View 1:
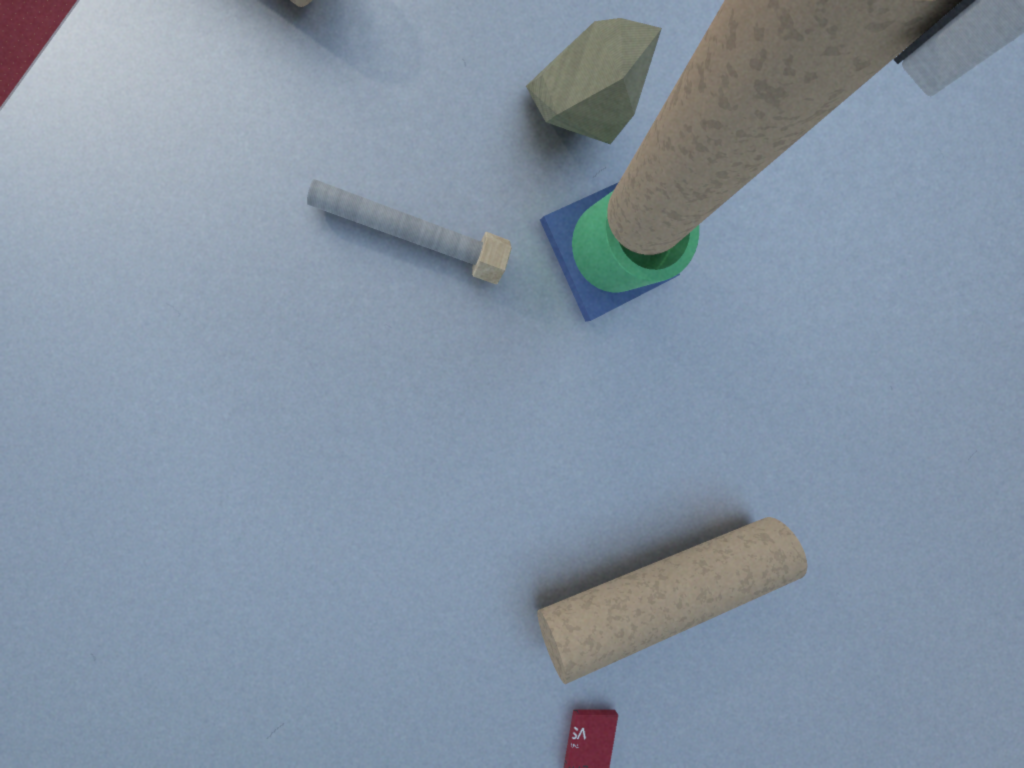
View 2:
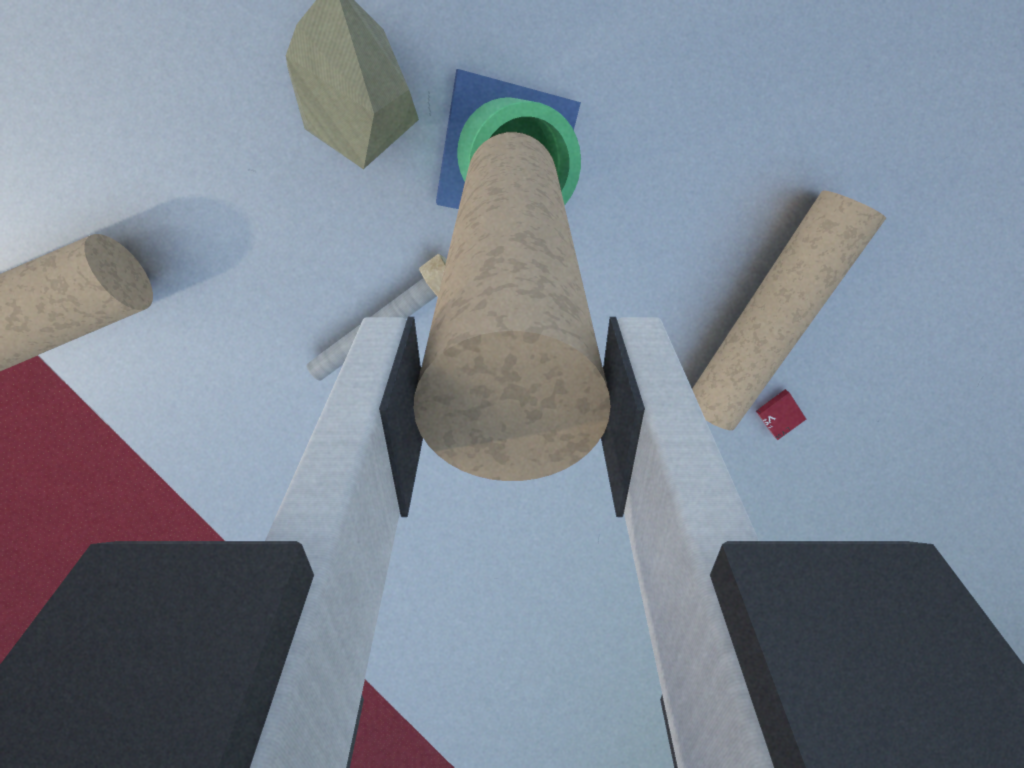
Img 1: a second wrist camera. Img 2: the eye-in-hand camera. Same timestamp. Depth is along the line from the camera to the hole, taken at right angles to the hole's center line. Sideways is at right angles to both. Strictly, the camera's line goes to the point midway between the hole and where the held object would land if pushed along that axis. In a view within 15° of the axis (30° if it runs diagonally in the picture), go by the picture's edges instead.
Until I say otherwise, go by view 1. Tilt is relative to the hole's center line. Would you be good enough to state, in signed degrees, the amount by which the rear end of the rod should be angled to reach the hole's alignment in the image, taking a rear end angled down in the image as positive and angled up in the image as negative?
+10°
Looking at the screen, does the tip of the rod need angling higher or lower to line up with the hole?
Higher
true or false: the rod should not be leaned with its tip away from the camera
true
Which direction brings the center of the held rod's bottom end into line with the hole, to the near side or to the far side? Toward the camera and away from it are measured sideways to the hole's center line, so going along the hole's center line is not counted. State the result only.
far side
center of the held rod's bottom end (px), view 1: (648, 213)
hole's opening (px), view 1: (653, 228)
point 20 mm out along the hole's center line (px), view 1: (684, 213)
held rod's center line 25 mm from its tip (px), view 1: (672, 185)
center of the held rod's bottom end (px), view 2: (511, 180)
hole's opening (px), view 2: (525, 167)
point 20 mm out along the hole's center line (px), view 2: (540, 176)
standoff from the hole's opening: 0.007 m
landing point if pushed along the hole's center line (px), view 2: (507, 177)
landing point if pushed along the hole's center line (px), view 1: (638, 218)
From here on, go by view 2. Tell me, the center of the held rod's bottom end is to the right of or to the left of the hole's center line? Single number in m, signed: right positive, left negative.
-0.006
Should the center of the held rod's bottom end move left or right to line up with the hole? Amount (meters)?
0.006 m right
